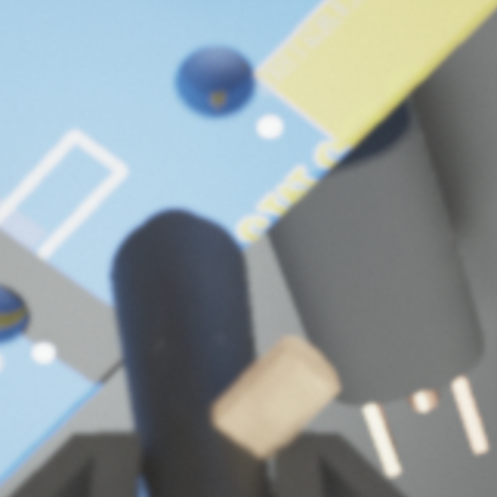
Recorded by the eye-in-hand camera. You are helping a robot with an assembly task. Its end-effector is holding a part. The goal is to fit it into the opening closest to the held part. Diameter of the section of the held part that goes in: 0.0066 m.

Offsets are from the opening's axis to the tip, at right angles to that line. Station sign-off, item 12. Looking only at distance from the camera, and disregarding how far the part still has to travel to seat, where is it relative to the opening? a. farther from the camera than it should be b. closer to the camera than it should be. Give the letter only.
a
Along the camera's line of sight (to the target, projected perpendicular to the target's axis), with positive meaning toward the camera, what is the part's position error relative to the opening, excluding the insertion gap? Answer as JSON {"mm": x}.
{"mm": -1}
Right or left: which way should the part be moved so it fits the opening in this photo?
right
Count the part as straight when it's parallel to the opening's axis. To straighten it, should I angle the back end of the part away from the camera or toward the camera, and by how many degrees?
Away from the camera, 6 degrees
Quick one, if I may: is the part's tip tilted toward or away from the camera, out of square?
Away
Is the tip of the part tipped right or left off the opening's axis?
Left
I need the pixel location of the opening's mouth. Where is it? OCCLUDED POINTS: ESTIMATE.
(215, 83)
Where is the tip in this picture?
(174, 242)
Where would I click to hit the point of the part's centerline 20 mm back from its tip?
(192, 373)
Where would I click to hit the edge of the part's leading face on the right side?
(215, 241)
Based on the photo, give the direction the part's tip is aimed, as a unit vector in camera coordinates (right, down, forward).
[-0.08, -0.38, 0.92]
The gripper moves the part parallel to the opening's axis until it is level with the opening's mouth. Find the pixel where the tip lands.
(178, 93)
